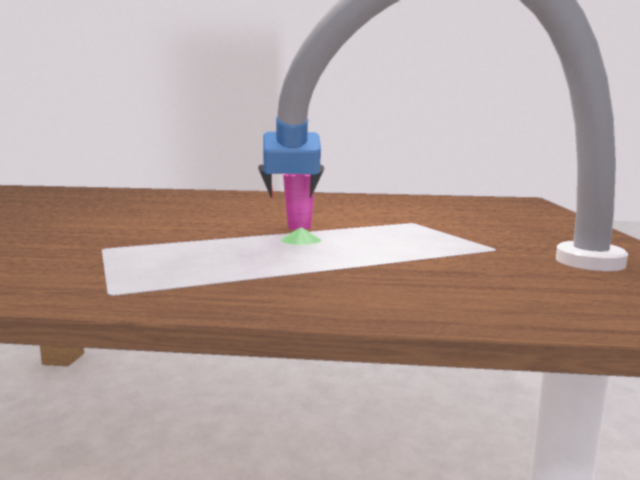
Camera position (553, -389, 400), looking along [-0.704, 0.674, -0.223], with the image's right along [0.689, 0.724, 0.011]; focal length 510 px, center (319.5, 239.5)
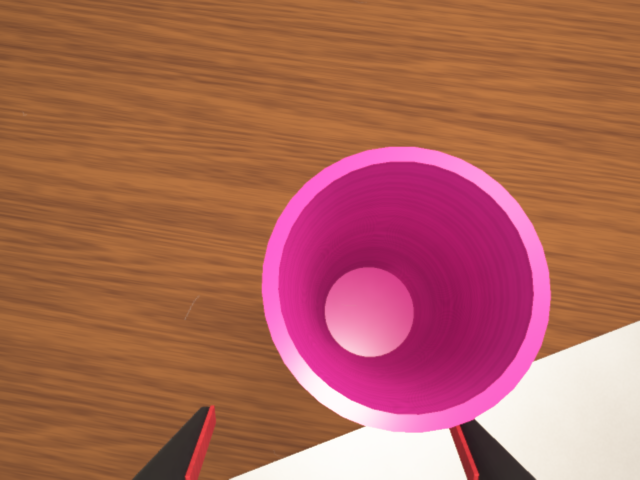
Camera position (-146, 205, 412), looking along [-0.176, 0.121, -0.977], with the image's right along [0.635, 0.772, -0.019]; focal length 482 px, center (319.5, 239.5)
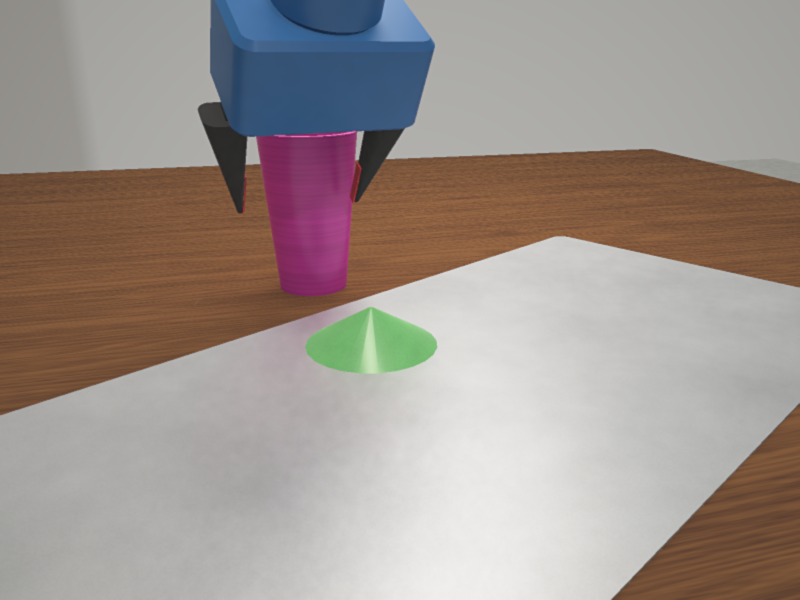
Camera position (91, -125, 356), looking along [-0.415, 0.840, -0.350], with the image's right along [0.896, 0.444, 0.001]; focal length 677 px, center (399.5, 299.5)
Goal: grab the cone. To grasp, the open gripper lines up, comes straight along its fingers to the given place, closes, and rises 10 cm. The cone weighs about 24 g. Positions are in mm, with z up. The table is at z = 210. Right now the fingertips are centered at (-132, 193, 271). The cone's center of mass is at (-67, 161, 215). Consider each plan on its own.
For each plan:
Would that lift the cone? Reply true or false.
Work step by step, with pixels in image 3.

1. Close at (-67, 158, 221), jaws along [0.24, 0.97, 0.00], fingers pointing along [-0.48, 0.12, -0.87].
Open fingertips: (324, 346) and (408, 309)
Their height above the table: 11 mm
Way in: clear.
The fingers overlap it by 8 mm from their tips.
They meet a corner or a slope.
That's too steep for friction to hold.
Answer: false

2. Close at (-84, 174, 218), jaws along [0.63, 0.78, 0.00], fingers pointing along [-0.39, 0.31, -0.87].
Open fingertips: (299, 325) and (408, 307)
Their height above the table: 8 mm
Way in: clear.
The fingers overlap it by 6 mm from their tips.
They meet a corner or a slope.
That's too steep for friction to hold.
Answer: false
